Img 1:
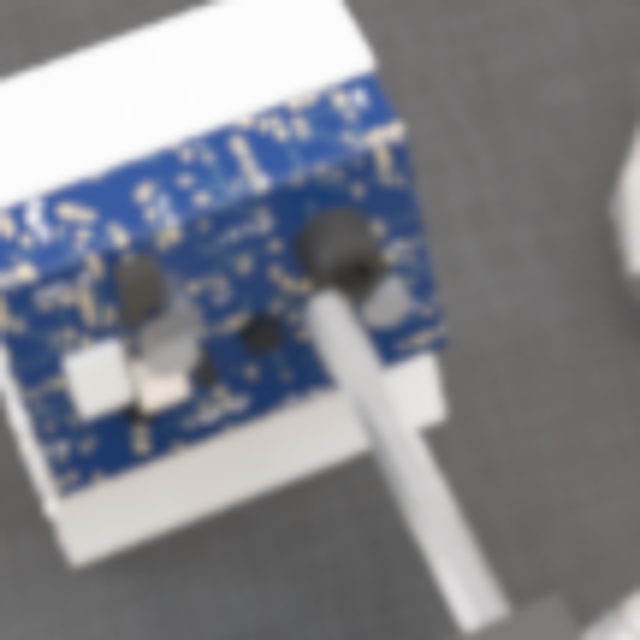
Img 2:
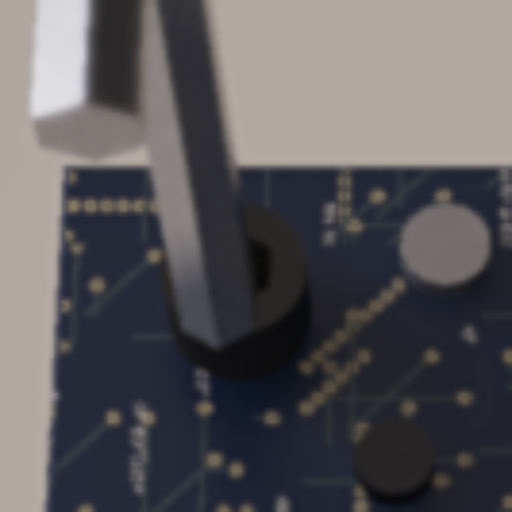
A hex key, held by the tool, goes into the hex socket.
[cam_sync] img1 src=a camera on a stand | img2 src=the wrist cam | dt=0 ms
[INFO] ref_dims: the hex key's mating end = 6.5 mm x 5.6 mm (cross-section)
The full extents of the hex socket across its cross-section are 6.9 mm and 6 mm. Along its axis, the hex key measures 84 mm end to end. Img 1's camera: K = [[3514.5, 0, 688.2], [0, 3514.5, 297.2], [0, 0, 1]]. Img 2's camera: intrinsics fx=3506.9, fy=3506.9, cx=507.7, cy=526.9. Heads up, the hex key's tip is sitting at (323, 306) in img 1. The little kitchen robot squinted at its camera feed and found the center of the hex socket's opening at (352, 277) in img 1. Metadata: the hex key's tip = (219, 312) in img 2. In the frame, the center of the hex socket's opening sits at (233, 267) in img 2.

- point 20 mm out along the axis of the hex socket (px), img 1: (403, 373)
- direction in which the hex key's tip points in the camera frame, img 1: [-0.42, -0.67, 0.61]
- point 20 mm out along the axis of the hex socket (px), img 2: (213, 146)
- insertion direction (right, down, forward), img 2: [0.00, 0.38, 0.93]
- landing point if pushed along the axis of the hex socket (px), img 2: (223, 333)
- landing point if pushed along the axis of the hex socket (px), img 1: (314, 289)

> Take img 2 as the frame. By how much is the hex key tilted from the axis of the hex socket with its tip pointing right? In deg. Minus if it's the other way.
0

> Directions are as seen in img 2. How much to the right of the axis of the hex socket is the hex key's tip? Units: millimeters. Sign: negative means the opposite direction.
-1.6

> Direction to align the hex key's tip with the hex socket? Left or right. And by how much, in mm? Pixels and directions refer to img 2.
right, 1.6 mm

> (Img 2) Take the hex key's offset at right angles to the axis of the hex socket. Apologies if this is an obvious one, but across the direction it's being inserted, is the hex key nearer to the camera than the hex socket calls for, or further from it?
nearer

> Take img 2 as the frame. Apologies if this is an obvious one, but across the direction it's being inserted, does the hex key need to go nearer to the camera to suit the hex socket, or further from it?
further
